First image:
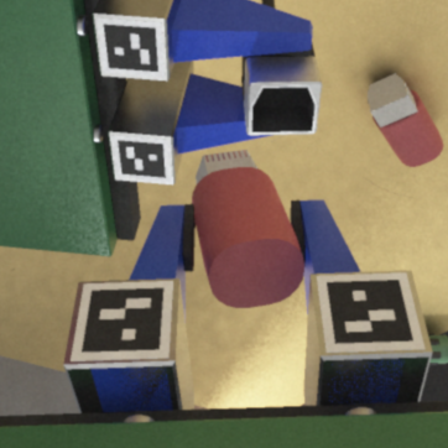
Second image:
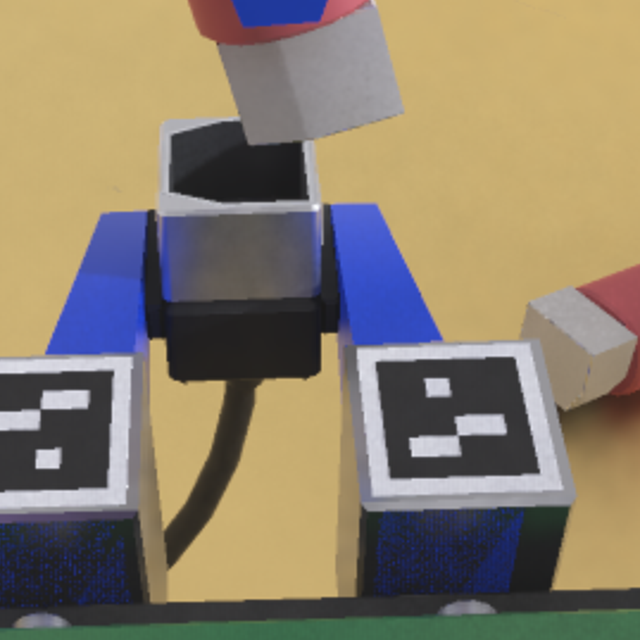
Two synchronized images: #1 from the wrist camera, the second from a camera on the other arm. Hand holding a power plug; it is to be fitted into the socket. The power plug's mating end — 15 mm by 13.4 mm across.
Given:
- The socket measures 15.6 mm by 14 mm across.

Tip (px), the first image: (226, 176)
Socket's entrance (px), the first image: (283, 110)
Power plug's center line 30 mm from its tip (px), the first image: (248, 247)
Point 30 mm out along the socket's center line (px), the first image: (297, 195)
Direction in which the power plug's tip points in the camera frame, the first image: [-0.16, -0.47, 0.87]
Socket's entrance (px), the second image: (237, 160)
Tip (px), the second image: (318, 100)
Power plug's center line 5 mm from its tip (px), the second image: (303, 51)
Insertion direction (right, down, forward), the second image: [0.04, 0.83, 0.55]
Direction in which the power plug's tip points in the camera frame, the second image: [0.29, 0.85, 0.44]
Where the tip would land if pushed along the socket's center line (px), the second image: (318, 242)
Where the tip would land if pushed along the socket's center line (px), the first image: (224, 134)
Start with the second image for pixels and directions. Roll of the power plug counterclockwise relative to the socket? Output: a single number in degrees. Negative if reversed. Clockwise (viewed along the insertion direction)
3
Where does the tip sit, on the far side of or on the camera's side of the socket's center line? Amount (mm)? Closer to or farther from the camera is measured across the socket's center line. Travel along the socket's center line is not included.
Camera's side, 15 mm
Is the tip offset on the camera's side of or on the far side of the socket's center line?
Camera's side
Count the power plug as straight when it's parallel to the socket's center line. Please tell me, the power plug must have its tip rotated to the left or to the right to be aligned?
To the left.
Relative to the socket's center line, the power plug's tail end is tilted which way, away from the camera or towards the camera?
Away
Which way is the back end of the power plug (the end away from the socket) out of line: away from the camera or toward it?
Away from the camera
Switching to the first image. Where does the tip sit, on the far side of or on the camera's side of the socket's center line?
Far side
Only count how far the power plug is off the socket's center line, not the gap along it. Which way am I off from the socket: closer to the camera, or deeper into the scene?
Deeper into the scene.
